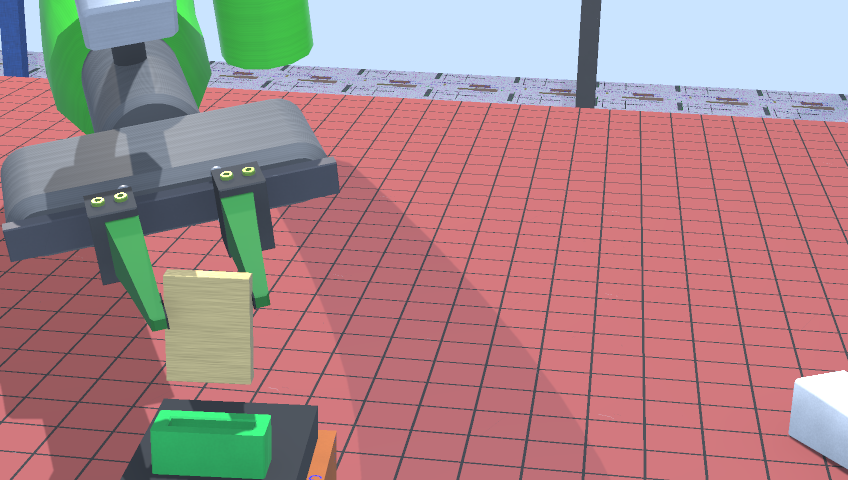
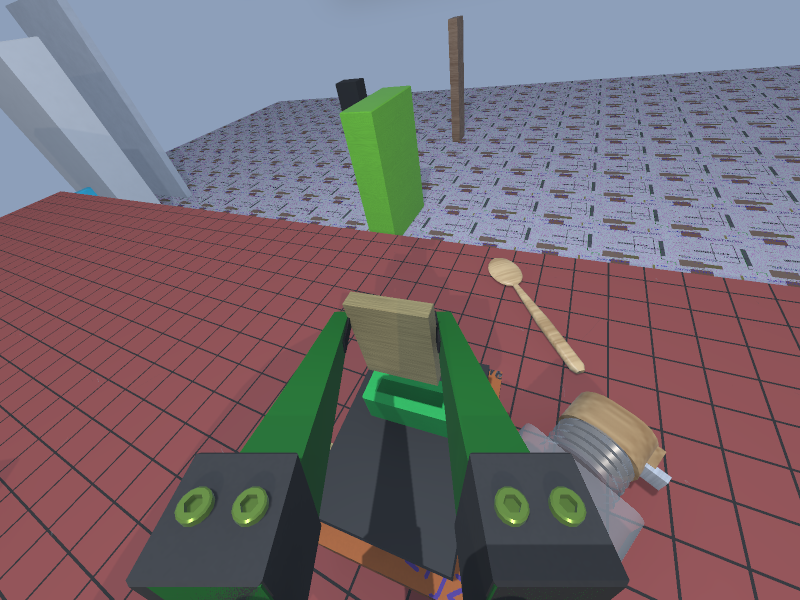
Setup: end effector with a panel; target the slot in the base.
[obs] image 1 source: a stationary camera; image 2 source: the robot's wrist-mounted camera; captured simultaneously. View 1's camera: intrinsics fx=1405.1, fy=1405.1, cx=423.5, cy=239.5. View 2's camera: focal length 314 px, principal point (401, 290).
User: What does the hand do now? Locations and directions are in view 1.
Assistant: It's lined up and straight, so guide it straight in.
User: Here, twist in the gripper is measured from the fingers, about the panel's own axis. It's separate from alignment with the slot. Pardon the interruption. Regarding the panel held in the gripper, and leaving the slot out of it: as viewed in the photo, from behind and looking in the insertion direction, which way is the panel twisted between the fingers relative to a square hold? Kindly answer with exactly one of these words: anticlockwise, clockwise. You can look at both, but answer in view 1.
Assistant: clockwise
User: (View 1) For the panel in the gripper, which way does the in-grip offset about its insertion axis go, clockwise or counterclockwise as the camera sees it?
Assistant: clockwise
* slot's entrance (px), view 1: (211, 422)
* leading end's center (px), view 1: (210, 379)
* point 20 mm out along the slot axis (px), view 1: (209, 367)
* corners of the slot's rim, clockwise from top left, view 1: (171, 416), (255, 420), (251, 428), (167, 425)
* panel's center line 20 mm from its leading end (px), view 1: (209, 323)
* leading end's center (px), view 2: (404, 371)
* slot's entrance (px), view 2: (410, 391)
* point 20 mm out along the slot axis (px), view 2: (403, 364)
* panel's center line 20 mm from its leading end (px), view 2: (395, 338)
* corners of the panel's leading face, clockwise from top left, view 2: (374, 357), (441, 372), (437, 386), (368, 369)
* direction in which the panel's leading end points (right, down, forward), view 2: [0.15, 0.72, 0.68]
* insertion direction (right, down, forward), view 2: [0.15, 0.72, 0.68]
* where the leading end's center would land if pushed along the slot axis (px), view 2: (409, 391)
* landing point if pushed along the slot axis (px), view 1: (211, 422)
